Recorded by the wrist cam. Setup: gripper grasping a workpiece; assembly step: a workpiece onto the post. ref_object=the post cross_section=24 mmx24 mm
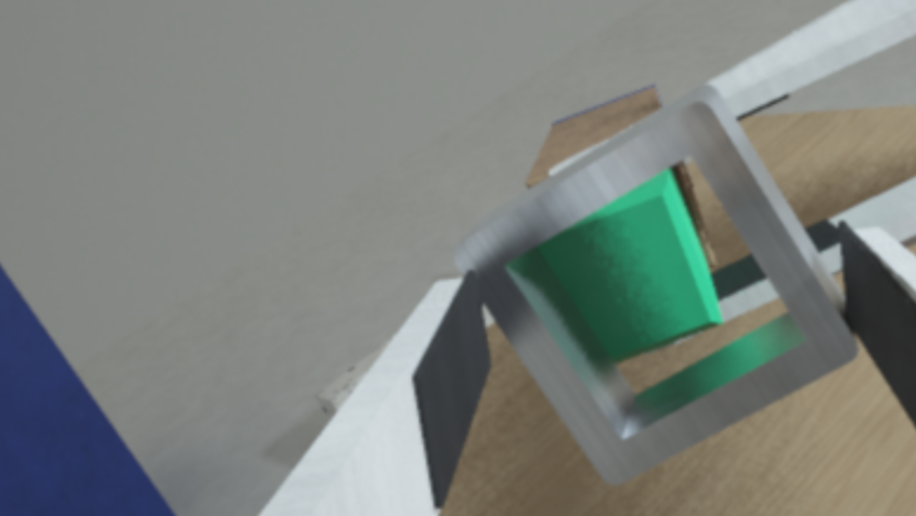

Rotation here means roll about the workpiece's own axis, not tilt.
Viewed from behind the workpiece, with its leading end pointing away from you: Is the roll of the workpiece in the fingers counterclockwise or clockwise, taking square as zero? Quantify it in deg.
Counterclockwise, 25.6°
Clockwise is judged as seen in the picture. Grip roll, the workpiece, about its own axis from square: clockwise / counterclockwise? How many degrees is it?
Counterclockwise, 25.6°
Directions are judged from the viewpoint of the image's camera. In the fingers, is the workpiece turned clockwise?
No
